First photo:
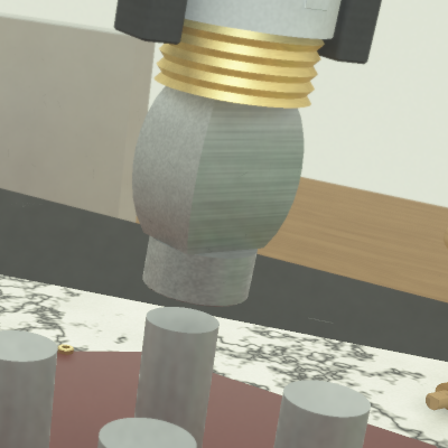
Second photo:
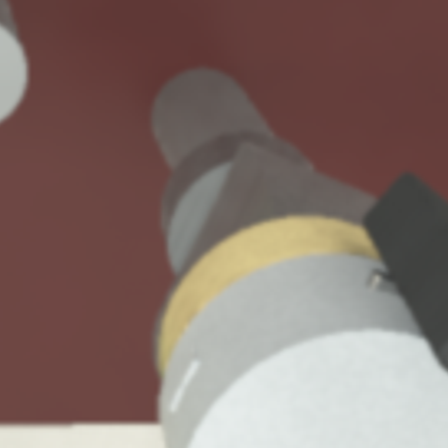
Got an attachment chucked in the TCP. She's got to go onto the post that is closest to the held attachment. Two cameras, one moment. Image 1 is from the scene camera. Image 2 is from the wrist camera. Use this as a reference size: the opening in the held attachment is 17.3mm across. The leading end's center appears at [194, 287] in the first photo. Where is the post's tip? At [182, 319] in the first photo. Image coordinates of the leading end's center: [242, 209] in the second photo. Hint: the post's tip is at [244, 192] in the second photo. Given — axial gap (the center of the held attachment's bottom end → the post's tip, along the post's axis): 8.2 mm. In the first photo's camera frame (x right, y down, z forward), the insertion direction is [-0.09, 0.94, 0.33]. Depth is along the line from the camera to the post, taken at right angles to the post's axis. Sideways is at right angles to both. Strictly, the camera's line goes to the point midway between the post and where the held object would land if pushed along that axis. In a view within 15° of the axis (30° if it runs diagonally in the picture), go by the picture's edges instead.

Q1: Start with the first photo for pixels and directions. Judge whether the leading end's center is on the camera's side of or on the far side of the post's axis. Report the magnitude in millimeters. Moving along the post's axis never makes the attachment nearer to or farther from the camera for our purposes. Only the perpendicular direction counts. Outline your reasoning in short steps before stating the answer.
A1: The first photo: leading end at [194, 287], post at [182, 319]
The second photo: leading end at [242, 209], post at [244, 192]
Let g be the gap along the axis, d the offset away from the first photo's camera, and s the offset to the right in the first photo
s ≈ 1.7 mm
In the first photo it looks 7.2 mm out along the axis: 0.94 g + 0.34 d = 7.2
In the second photo it looks 1.9 mm out along the axis: 0.4 g + 0.91 d - 0.12 s = 1.9
Solving: g = 8.1 mm, d = -1.3 mm
Answer: 1.3 mm to the camera's side
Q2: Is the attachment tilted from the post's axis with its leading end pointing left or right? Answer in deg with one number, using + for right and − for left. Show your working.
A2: Leading end at [194, 287]
50 mm back along its center line: [239, 50]
If it were straight, that would be at [226, 48]
The difference has a component of 13.5 px right
At about 5.1 px/mm, that's 13.5 / 5.1 = 2.6 mm
Its back end leans asin(2.6 / 50) = 3° that way, so its leading end points left
Answer: -3
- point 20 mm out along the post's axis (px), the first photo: [194, 231]
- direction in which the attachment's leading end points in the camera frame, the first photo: [-0.14, 0.93, 0.35]
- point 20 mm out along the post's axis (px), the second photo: [275, 245]
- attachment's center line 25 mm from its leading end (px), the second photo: [272, 284]
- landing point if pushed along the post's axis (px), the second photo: [230, 189]
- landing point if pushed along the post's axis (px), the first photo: [190, 322]
